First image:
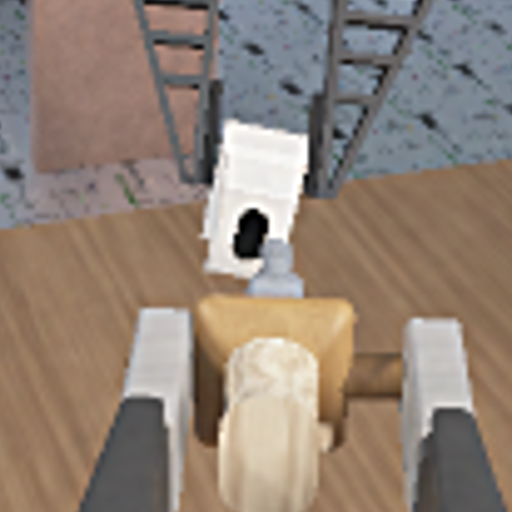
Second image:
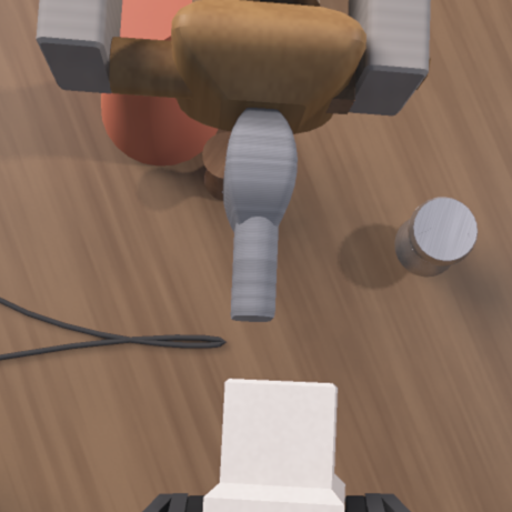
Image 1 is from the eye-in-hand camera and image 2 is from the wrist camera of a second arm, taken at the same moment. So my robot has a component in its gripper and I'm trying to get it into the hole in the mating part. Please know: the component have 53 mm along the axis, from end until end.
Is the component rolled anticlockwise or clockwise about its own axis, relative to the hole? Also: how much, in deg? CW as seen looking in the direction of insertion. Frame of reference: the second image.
10 deg anticlockwise
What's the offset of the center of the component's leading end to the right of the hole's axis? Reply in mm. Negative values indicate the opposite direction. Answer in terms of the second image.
-5
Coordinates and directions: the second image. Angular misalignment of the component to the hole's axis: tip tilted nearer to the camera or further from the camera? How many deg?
0 deg
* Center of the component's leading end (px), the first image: [276, 263]
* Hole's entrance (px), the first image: [250, 235]
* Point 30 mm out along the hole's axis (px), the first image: [242, 331]
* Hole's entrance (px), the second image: [286, 382]
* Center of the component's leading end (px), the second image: [252, 318]
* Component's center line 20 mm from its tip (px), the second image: [258, 164]
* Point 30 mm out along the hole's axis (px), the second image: [296, 149]
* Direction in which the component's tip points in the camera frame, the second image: [-0.04, 0.99, -0.11]
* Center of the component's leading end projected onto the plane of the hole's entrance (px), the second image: [249, 380]
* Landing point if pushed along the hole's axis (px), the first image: [277, 240]
